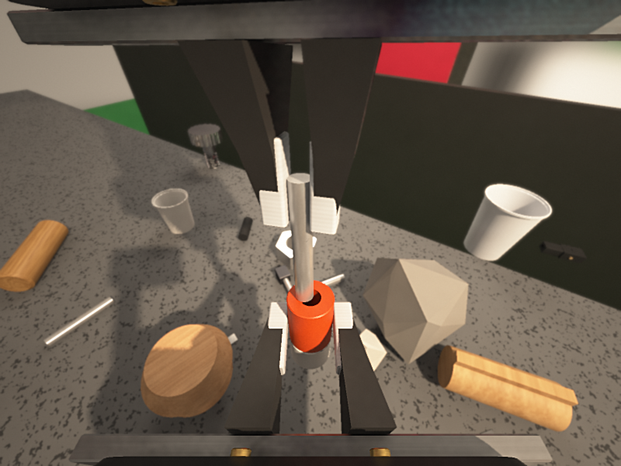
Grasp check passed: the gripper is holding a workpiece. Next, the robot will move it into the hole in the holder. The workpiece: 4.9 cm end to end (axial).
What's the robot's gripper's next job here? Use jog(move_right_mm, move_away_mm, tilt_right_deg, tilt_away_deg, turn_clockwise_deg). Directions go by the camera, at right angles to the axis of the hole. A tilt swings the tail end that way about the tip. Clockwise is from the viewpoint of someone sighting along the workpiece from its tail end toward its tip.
jog(2.3, -0.7, 1, 0, 0)

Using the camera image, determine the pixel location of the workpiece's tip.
(304, 294)

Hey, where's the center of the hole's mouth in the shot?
(310, 297)

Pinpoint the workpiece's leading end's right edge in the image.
(313, 294)

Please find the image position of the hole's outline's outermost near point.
(310, 306)

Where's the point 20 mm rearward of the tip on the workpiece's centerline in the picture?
(302, 256)

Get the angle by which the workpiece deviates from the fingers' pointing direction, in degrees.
1

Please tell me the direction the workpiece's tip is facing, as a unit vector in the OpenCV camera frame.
[0.01, 0.81, 0.59]

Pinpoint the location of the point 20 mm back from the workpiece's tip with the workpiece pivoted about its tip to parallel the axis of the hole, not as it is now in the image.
(303, 256)

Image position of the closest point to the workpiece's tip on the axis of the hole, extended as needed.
(310, 295)

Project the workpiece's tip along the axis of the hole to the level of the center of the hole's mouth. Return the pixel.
(304, 296)
